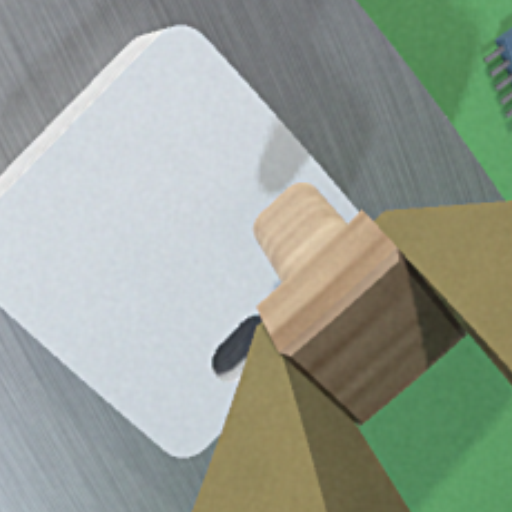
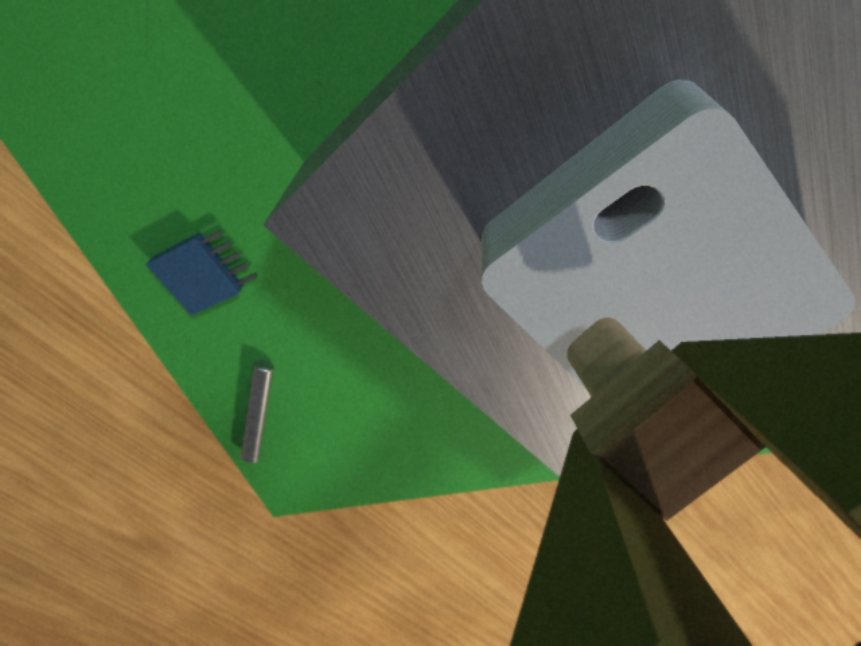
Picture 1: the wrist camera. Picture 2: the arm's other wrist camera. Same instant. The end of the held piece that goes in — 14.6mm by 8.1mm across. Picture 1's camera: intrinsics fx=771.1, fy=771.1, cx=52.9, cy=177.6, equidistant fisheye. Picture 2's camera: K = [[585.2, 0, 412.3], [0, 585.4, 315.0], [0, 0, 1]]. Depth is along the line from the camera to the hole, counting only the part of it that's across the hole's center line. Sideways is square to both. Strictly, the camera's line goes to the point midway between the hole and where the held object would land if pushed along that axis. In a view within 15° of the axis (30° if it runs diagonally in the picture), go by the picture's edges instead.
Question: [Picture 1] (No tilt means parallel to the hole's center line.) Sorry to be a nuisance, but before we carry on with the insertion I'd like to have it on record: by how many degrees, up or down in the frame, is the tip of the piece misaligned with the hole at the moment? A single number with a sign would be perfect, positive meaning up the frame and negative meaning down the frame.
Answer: +16°
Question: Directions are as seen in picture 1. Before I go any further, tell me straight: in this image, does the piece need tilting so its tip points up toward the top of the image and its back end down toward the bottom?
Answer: No
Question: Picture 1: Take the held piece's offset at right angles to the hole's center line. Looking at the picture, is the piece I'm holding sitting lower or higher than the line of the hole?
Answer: higher
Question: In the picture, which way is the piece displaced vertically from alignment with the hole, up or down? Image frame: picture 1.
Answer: Up
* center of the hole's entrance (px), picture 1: (244, 348)
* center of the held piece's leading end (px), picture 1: (287, 215)
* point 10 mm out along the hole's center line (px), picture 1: (264, 364)
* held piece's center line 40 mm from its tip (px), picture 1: (370, 331)
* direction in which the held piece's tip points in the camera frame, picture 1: [-0.03, -0.36, 0.93]
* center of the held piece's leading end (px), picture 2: (594, 343)
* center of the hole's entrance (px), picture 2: (627, 215)
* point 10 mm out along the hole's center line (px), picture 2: (638, 237)
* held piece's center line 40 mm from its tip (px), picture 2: (670, 439)
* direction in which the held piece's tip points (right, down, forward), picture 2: [-0.03, -0.36, 0.93]
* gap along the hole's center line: 9.4 mm
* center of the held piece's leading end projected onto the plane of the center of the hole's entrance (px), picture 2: (588, 319)
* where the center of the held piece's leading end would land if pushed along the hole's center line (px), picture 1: (266, 207)
